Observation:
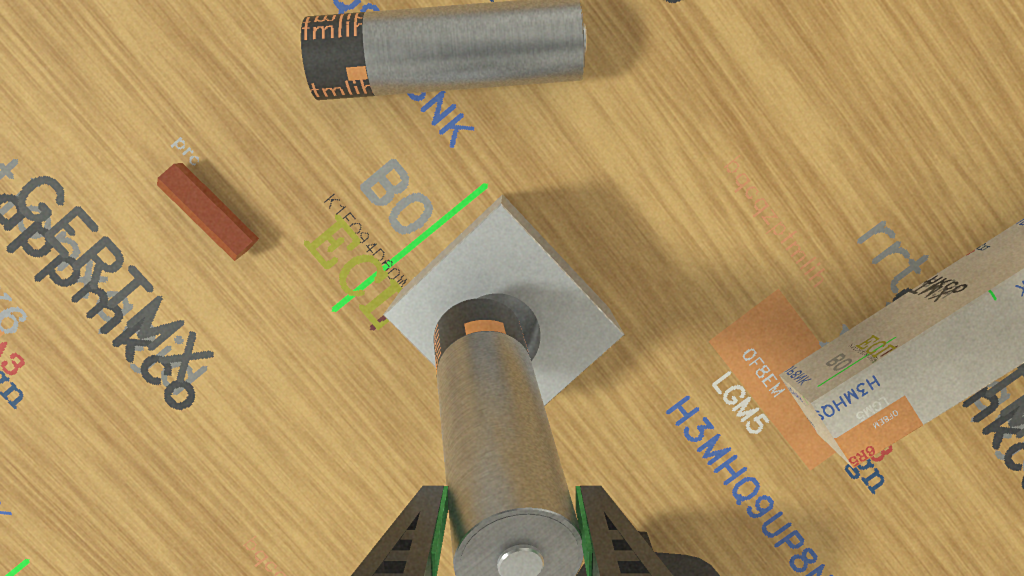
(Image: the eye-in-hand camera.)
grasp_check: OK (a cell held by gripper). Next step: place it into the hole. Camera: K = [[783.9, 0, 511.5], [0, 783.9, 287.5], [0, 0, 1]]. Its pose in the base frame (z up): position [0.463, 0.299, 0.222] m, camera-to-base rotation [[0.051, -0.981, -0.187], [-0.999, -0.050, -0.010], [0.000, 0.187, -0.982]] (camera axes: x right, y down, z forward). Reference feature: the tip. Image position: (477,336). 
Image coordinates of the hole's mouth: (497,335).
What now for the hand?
Swing the cell's tail end 8 degrees left and 16 degrees up in the image, pivoting on its tip. Move the cell 4.4 mm right and 2.1 mm down in the image. Then guide it straight in.

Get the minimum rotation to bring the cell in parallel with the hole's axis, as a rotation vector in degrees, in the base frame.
[-9, 16, 0]

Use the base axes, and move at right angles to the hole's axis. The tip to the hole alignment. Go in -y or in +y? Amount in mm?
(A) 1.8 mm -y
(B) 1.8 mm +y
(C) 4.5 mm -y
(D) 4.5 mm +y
C

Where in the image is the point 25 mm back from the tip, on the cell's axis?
(489,397)

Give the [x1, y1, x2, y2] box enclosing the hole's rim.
[454, 293, 540, 377]

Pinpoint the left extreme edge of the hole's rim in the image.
(453,335)

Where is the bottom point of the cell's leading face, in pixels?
(477,374)

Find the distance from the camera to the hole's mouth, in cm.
19.5 cm

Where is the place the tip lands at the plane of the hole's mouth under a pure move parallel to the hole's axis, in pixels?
(479,327)

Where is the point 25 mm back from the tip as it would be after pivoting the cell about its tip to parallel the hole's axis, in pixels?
(472,366)

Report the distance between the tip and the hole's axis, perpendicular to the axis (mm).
4.9
